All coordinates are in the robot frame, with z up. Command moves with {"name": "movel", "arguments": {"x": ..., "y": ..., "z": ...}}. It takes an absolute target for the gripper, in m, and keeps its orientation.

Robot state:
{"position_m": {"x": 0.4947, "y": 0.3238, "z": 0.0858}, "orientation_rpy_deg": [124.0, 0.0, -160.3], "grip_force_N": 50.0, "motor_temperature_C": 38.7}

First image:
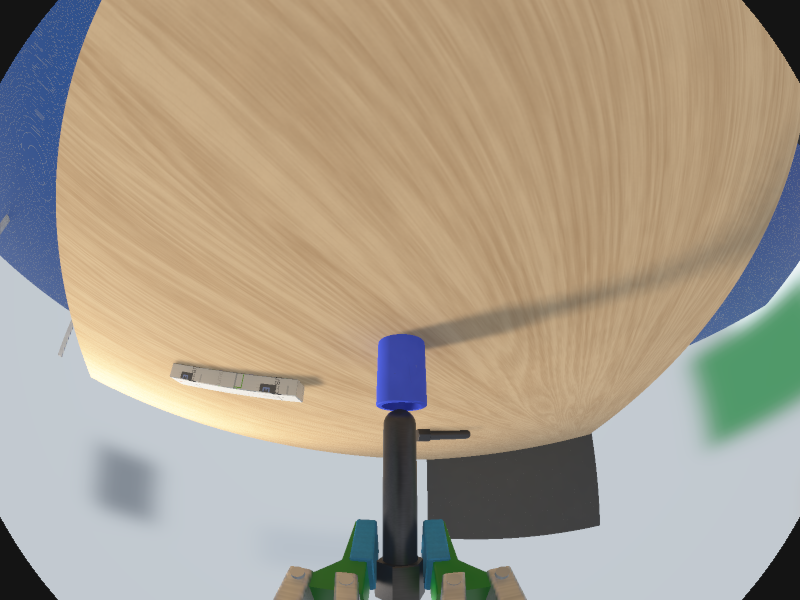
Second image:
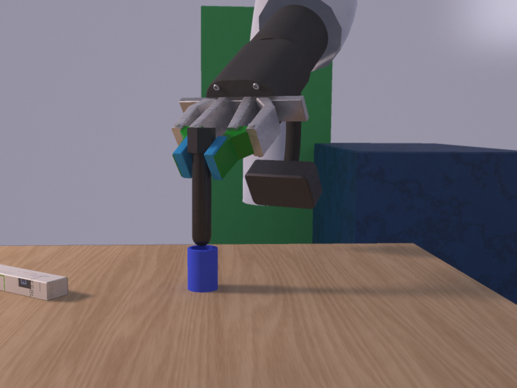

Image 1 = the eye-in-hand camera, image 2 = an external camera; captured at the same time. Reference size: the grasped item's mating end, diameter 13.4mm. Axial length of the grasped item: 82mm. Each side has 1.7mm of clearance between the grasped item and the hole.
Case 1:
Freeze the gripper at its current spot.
{"name": "movel", "arguments": {"x": 0.4947, "y": 0.3238, "z": 0.0858}}
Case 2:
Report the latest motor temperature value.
38.7 C
